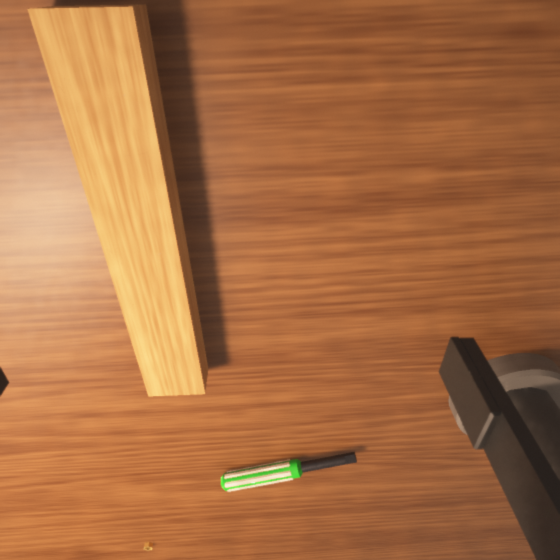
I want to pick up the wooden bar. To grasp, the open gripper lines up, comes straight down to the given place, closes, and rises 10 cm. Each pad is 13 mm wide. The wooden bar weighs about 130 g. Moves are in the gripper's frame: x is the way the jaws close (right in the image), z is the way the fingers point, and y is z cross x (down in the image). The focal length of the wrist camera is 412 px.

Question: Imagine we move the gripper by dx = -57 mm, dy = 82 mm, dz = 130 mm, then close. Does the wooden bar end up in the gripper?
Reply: Yes.

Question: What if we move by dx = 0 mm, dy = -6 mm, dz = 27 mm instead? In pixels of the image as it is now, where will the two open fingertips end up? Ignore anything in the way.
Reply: [40, 279] and [415, 273]

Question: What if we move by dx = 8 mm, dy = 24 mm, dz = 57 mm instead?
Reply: [121, 296] and [396, 291]

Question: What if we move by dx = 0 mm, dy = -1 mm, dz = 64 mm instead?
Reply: [89, 232] and [382, 228]
